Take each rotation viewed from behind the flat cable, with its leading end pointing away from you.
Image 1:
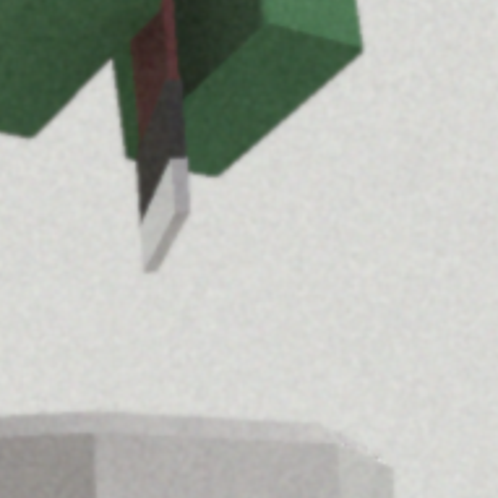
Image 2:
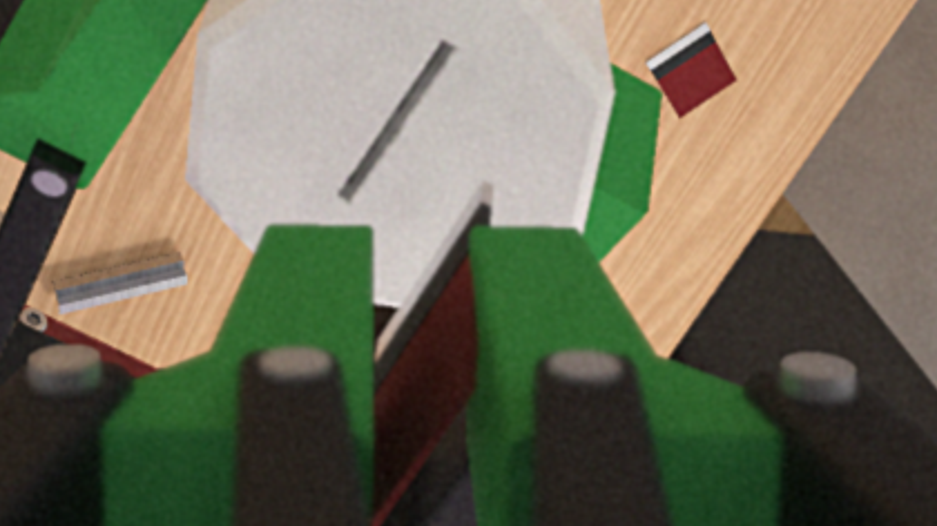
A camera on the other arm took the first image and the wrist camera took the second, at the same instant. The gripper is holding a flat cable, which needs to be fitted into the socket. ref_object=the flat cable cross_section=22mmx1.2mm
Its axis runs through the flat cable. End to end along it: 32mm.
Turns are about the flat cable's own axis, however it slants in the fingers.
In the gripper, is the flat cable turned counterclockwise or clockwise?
clockwise
